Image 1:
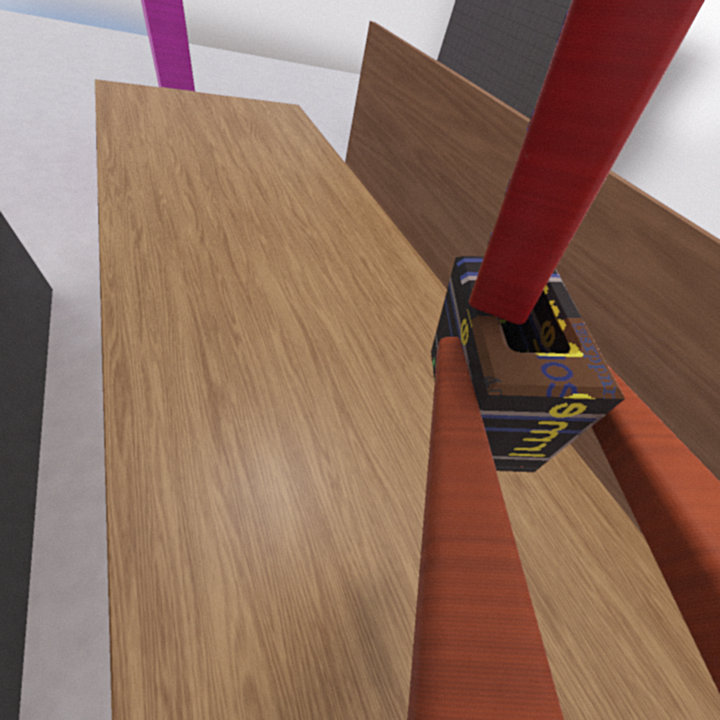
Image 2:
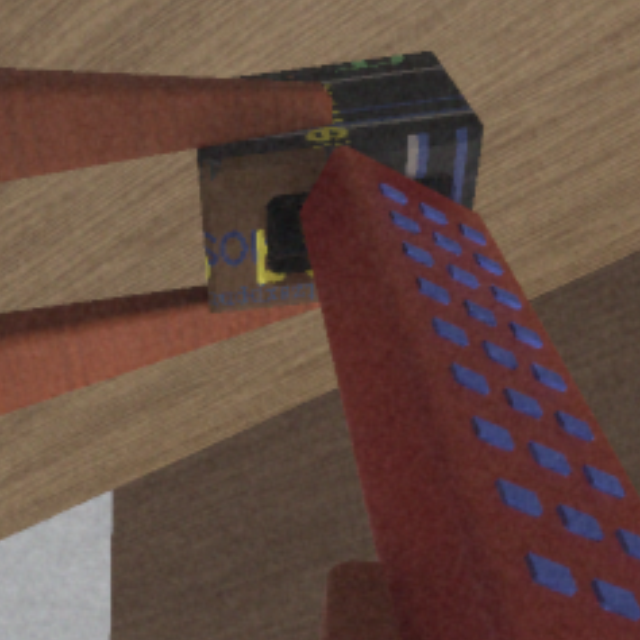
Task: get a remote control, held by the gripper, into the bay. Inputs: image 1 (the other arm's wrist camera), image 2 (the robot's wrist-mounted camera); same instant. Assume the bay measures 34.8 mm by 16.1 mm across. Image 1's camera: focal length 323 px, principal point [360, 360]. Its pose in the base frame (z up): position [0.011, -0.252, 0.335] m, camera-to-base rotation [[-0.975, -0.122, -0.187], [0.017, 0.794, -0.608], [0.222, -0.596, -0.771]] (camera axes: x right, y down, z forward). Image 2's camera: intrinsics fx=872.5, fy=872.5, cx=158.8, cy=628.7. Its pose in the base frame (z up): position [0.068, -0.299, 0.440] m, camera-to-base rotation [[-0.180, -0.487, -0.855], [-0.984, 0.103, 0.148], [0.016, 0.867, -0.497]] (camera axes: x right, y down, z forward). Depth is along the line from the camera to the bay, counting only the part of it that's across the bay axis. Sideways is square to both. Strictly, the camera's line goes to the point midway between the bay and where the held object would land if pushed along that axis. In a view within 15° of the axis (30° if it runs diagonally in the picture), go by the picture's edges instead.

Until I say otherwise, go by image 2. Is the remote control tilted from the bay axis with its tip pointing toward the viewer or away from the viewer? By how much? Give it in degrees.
0°
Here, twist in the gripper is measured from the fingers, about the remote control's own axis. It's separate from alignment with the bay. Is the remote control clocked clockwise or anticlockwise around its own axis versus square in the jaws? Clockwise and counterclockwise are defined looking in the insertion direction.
Clockwise
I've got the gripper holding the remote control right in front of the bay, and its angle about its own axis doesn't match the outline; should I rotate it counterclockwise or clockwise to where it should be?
Rotate it 31° counterclockwise.
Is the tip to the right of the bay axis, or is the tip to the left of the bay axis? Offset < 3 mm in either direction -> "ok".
Right
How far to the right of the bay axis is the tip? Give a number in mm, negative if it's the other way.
7
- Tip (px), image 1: [512, 282]
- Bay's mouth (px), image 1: [525, 301]
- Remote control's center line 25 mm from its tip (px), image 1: [551, 196]
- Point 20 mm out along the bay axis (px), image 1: [559, 237]
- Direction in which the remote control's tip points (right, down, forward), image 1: [0.01, 0.61, 0.79]
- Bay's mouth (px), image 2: [354, 231]
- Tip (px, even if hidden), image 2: [390, 216]
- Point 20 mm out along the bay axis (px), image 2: [369, 277]
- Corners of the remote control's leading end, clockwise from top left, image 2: [338, 146], [479, 219], [437, 280], [301, 214]
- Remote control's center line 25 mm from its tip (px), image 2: [413, 275]
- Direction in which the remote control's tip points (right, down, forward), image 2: [0.02, -0.73, 0.68]
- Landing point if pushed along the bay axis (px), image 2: [389, 214]
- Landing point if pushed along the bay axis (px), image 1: [510, 286]
